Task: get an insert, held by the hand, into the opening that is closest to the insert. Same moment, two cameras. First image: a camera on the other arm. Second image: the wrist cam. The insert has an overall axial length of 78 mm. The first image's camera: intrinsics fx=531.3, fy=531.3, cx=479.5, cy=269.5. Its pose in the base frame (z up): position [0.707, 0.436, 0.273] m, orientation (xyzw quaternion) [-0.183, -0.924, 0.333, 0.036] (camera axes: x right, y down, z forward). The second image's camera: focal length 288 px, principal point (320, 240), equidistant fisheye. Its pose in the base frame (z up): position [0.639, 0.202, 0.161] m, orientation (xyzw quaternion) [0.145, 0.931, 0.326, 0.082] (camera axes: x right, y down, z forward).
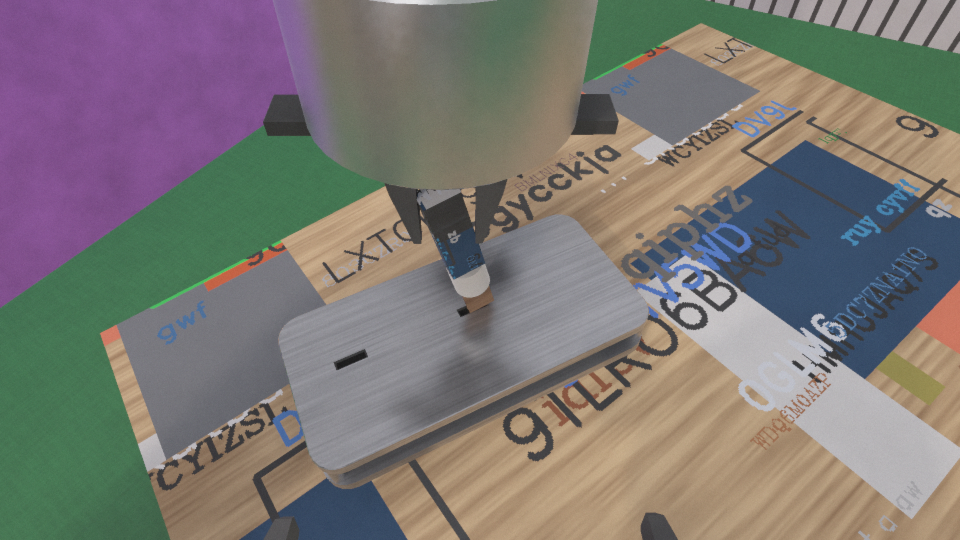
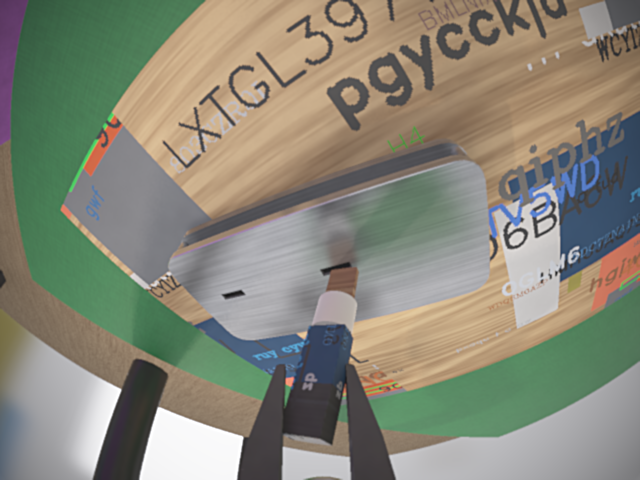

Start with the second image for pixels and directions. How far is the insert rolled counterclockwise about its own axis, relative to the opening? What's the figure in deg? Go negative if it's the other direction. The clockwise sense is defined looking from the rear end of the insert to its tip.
-1
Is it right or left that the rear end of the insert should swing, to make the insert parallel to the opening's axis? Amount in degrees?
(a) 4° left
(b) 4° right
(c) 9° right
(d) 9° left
c
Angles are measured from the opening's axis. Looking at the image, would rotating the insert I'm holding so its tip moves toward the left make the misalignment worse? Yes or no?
No
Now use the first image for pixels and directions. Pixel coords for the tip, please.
(481, 304)
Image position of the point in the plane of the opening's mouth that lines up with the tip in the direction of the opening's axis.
(481, 306)
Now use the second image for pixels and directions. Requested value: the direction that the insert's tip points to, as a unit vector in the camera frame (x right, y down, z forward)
[0.21, -0.65, 0.73]
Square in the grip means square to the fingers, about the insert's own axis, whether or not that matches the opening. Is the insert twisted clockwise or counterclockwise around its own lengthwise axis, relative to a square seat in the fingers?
Counterclockwise
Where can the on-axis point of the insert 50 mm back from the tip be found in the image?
(322, 368)
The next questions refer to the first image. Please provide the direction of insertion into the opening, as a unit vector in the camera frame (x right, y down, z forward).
[0.06, 0.63, 0.78]
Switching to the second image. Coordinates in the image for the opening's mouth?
(336, 268)
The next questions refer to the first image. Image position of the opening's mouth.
(472, 307)
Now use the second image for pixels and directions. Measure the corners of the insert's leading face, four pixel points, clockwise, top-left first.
(331, 270), (356, 266), (358, 270), (333, 274)
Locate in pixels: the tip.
(345, 270)
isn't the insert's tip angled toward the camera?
yes
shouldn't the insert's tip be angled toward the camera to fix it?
no
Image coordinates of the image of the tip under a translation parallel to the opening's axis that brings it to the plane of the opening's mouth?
(345, 268)
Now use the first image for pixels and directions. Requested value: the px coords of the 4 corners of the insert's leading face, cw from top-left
(468, 308), (491, 296), (493, 300), (470, 313)
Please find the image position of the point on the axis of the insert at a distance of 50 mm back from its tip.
(455, 239)
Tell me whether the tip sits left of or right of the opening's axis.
Right
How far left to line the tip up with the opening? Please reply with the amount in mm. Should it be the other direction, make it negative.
4
